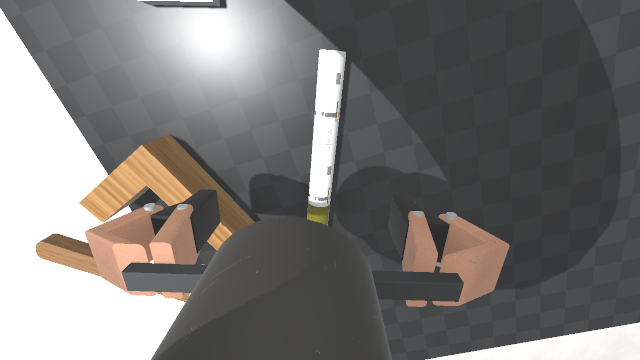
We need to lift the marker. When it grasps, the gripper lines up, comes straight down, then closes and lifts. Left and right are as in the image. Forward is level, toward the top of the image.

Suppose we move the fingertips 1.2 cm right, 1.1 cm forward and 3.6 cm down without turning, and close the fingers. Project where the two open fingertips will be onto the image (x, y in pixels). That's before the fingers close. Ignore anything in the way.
(254, 166) and (398, 170)

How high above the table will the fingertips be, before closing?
1.5 cm

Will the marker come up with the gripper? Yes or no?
No
